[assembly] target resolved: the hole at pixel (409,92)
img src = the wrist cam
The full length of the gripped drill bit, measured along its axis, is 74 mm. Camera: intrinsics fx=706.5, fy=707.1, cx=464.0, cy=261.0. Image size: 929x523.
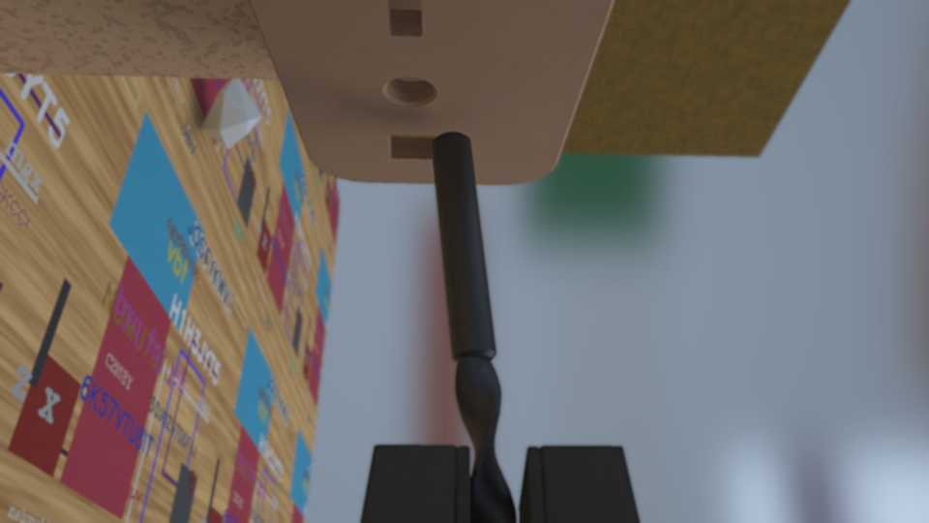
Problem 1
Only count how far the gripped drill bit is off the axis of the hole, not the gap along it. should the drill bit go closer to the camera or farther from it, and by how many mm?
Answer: closer to the camera, 7.8 mm
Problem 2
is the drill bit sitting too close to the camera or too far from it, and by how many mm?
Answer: too far from the camera, 7.8 mm
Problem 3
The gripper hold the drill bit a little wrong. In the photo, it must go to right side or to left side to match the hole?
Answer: Left side
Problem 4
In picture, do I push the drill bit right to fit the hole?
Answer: No
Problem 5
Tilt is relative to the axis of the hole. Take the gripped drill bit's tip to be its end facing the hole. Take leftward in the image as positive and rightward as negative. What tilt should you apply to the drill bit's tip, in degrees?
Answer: -6°
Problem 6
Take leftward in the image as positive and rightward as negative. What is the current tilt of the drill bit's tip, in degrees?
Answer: 6°
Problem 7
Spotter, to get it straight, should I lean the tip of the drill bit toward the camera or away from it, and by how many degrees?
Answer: Toward the camera, 5°
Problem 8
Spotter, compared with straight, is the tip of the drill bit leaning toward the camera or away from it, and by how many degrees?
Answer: Away from the camera, 5°
